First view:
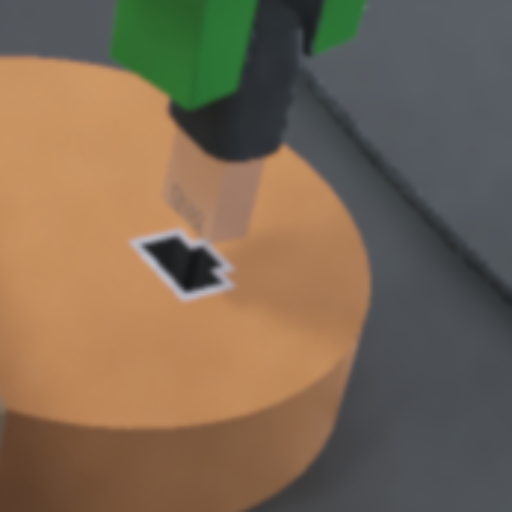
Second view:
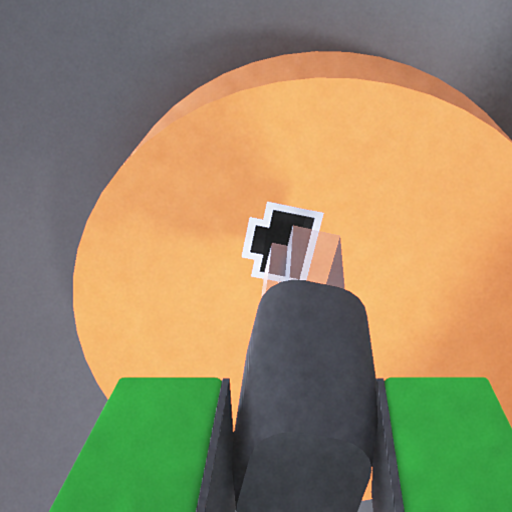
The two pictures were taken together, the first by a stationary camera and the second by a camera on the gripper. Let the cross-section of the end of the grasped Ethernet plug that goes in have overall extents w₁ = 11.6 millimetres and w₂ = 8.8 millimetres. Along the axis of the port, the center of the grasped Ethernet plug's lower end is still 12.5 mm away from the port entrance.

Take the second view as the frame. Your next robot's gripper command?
Move the grasped Ethernet plug 3.2 mm left and 4.4 mm away from the camera. Then slide it straight in.
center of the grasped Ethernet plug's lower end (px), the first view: (202, 218)
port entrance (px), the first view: (181, 264)
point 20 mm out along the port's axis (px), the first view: (207, 151)
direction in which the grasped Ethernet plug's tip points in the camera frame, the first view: [-0.10, 0.86, 0.50]
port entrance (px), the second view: (286, 245)
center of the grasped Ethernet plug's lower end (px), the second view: (306, 265)
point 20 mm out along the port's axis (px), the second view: (280, 324)
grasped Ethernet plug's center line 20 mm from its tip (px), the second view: (305, 367)
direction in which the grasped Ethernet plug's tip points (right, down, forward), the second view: [0.00, -0.36, 0.93]
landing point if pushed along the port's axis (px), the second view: (307, 222)
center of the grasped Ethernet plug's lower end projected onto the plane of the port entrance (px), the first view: (186, 288)
